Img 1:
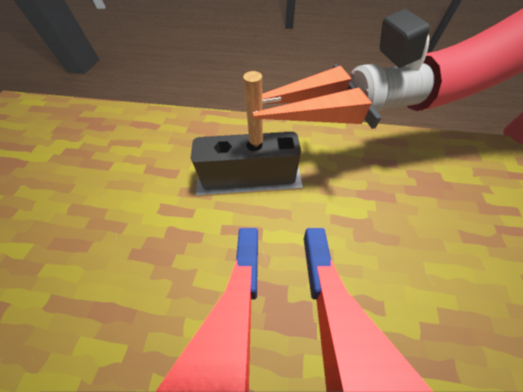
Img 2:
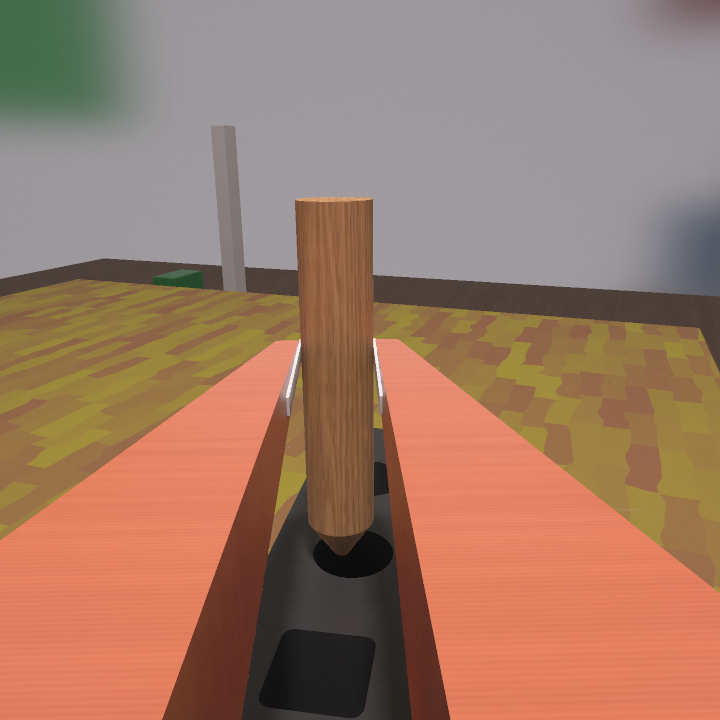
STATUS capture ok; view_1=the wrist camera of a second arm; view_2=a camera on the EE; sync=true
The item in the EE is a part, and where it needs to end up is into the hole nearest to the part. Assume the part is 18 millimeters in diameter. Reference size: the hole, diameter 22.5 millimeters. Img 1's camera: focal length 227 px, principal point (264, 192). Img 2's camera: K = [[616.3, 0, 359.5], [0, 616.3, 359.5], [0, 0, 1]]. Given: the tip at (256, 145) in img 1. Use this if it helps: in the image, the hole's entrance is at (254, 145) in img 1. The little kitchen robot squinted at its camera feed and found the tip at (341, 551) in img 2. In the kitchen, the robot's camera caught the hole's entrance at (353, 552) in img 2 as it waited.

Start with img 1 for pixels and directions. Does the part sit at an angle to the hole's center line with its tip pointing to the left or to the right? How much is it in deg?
0°
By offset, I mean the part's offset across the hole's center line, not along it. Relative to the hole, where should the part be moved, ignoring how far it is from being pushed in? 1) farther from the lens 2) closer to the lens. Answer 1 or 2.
1
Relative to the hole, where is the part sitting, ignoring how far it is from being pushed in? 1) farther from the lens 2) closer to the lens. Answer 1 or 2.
2
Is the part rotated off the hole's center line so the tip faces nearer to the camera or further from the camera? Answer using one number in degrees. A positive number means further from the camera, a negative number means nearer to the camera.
0
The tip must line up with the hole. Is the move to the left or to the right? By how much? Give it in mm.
Left, 2.2 mm
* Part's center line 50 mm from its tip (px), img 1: (254, 114)
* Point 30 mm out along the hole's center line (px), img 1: (253, 127)
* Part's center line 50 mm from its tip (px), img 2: (338, 381)
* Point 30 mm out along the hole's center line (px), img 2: (351, 455)
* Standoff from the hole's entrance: 1.5 mm
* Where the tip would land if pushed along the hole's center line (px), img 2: (341, 555)
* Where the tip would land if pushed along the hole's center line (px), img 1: (256, 146)
